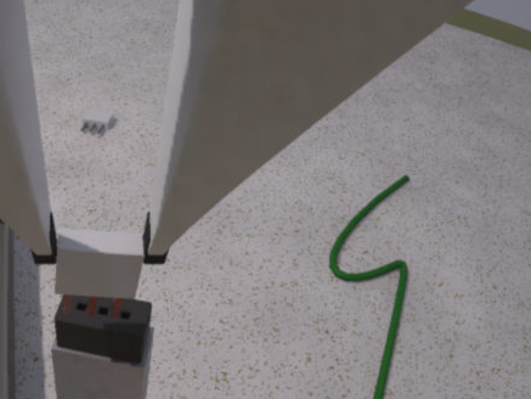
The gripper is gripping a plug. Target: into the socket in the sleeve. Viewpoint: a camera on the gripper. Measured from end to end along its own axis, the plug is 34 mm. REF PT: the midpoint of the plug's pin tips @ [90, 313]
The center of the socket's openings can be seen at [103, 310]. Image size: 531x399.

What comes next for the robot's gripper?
Tilt the plug's tail end 6 degrees to the left, pivoting on its lower end. Turn it 15 degrees clockwise, as seen from its tail end. Shift the plug 4 mm to the right and 10 mm further from the camera. Then push it straight in.

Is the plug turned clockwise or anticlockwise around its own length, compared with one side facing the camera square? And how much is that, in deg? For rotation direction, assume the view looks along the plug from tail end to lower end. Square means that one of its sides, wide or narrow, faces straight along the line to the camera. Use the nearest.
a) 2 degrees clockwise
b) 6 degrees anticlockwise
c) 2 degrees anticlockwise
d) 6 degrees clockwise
b

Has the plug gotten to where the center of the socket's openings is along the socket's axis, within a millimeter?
No

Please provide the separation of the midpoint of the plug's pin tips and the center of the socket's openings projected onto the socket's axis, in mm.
10 mm

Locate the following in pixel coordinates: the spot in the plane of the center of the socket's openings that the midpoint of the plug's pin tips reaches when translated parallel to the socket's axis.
[91, 331]

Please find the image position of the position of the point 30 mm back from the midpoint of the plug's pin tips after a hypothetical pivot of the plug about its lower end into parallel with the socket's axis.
[89, 248]
